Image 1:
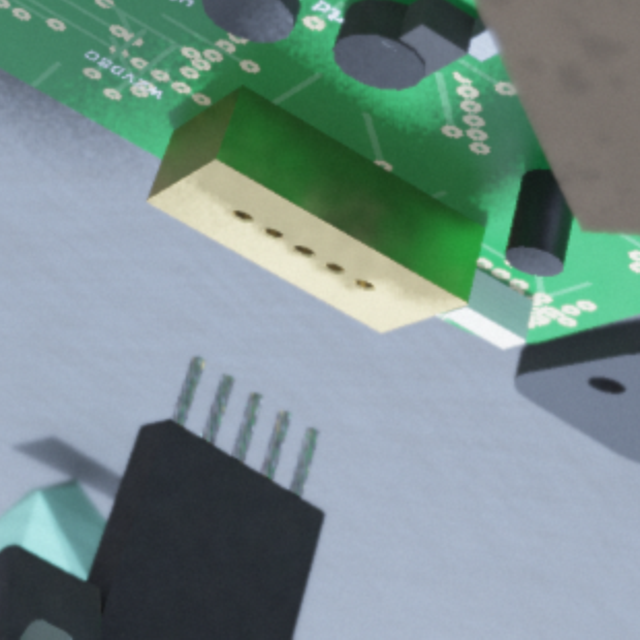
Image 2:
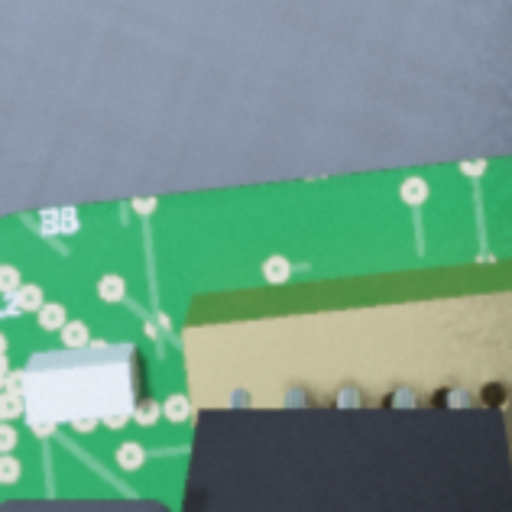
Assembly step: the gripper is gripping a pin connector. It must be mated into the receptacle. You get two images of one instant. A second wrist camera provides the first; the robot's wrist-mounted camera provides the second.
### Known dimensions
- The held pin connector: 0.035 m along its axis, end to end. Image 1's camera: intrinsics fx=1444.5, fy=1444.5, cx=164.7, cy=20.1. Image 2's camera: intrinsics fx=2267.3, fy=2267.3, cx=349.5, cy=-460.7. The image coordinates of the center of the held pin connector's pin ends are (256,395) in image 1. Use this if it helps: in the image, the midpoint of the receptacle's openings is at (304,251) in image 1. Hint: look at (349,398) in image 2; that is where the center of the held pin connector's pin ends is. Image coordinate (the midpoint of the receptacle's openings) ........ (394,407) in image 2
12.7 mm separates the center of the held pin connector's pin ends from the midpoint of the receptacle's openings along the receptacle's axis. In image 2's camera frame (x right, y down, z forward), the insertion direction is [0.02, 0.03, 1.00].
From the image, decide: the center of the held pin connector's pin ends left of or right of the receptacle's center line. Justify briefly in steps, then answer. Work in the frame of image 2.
Tip at (349,398), receptacle at (394,407)
Gap along the axis ≈ 12.7 mm
Pushed straight in, it lands at (353,335)
Its miss has a component of 42.4 px left
Scale that way ≈ 14.39 px/mm
Offset = 42.4 / 14.39 = 2.9 mm
Answer: left

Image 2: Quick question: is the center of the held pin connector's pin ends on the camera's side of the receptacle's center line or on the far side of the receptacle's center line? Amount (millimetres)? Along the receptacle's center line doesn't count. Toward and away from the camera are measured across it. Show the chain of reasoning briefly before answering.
Image 2: tip at (349,398), receptacle at (394,407)
Image 1: tip at (256,395), receptacle at (304,251)
Let g be the gap along the axis, d the offset away from image 2's camera, and s the offset to the right in image 2
s ≈ -2.9 mm
In image 2 it looks -0.5 mm out along the axis: 0.33 g + 0.94 d + 0.03 s = -0.5
In image 1 it looks 13.9 mm out along the axis: 0.91 g - 0.35 d - 0.23 s = 13.9
Solving: g = 12.7 mm, d = -4.9 mm
Answer: 4.9 mm to the camera's side

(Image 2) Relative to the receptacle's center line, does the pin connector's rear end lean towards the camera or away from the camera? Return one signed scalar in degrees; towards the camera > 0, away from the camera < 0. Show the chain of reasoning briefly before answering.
If it were straight, the pin connector would be seen about 19° from end-on
It's seen about 21° from end-on
Its rear end leans 21 - 19 = 2° away from the camera, so its tip points towards the camera
Answer: -2

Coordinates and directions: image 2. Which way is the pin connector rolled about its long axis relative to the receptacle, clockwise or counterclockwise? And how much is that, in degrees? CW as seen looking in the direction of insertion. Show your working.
Across its tip, its midline runs from (230,398) to (469,398)
Matched to the receptacle, that would run from (231,412) to (468,384)
So it's rolled about 7° clockwise
Answer: 7° clockwise

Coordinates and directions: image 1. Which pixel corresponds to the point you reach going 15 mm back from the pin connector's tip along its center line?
(208,553)

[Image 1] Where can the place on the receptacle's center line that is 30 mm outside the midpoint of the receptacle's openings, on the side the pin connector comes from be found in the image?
(205,568)

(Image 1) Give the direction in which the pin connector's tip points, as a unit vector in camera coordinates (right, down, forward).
[0.31, -0.76, 0.56]

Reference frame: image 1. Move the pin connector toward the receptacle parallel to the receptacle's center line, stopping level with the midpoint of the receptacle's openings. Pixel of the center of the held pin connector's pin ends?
(294,274)

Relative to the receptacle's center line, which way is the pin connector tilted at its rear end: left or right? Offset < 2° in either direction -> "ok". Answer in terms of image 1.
ok
